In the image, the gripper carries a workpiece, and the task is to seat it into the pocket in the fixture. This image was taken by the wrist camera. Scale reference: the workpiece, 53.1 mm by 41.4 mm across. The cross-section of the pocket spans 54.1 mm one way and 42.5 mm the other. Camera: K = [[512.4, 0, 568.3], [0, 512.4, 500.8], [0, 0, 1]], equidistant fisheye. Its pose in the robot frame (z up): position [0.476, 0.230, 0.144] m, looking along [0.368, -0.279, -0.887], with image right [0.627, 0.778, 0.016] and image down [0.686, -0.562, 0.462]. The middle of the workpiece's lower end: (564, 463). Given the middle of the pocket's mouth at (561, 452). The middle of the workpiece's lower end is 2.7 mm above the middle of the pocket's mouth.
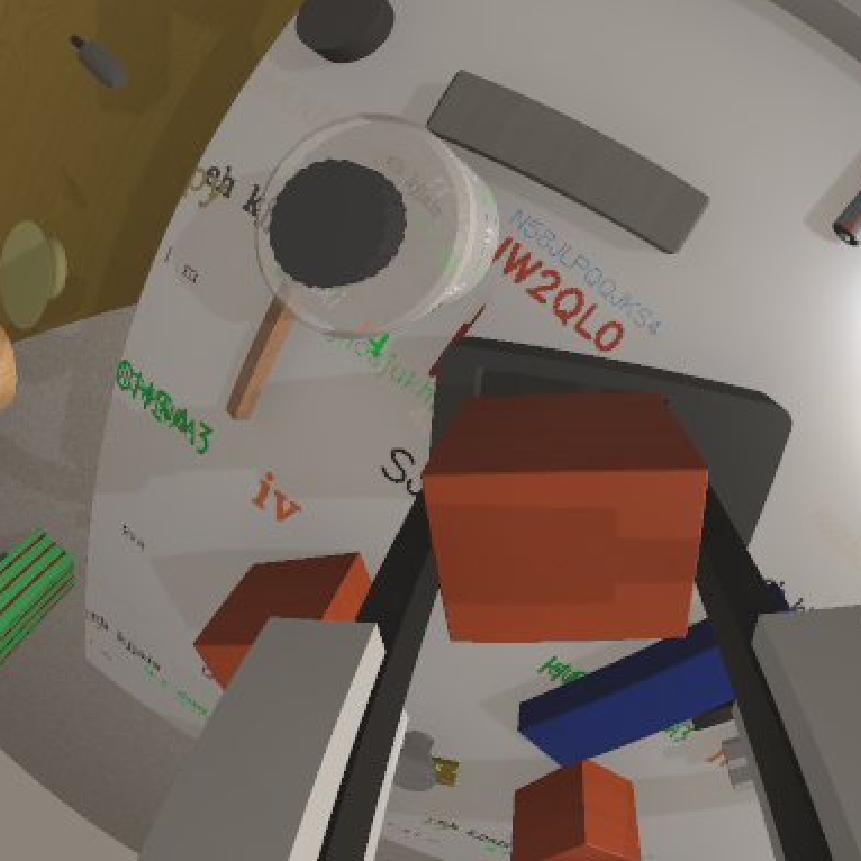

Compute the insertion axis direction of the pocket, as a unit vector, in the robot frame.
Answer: [0.00, 0.00, -1.00]

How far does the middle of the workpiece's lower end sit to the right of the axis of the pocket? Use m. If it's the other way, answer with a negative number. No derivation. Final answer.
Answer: +0.0009
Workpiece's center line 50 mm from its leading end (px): (566, 561)
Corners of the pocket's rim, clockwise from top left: (477, 367), (668, 400), (634, 528), (462, 502)

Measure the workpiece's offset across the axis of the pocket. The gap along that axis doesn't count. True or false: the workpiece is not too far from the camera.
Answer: False

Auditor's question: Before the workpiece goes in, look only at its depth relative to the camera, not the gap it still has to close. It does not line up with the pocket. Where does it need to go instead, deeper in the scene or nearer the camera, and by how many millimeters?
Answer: Nearer the camera, 2.3 mm

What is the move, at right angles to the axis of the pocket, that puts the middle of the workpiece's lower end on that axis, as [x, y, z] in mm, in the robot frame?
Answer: [-2.3, 0.7, 0.0]
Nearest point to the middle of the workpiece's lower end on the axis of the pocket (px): (561, 455)
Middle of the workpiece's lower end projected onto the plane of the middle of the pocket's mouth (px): (564, 459)

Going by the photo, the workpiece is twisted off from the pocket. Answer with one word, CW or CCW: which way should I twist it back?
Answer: CW

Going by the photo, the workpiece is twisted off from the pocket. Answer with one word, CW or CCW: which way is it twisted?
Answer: CCW
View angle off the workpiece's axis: 23 deg

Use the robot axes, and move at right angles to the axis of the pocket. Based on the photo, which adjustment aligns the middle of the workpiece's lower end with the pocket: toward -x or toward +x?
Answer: -x
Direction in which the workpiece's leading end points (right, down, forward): [-0.02, -0.46, 0.89]
